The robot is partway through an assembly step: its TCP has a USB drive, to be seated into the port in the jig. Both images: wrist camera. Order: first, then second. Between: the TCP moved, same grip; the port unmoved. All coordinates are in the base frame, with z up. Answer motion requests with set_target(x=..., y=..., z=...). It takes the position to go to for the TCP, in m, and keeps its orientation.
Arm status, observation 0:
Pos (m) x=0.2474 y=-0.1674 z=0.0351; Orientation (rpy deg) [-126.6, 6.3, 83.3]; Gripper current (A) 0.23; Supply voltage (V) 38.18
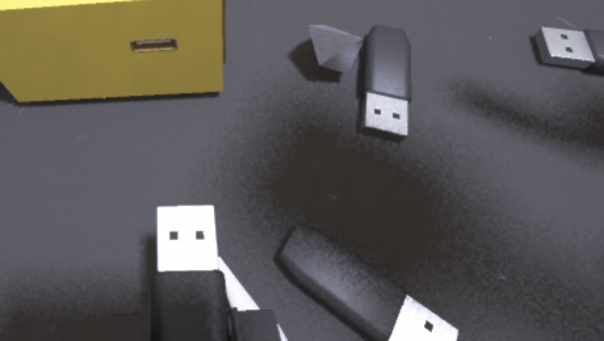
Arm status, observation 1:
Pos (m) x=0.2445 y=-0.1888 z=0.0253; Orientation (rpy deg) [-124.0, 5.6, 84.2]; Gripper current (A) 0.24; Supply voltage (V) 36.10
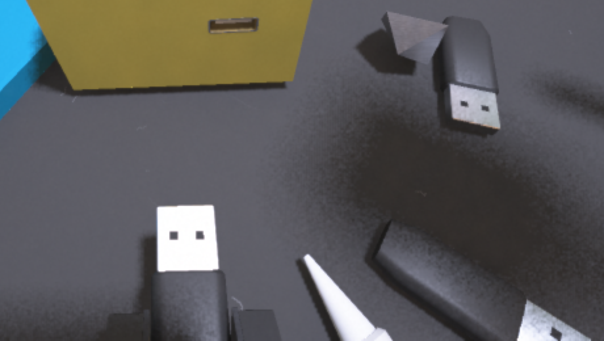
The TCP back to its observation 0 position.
set_target(x=0.2474, y=-0.1674, z=0.0351)

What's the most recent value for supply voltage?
36.10 V
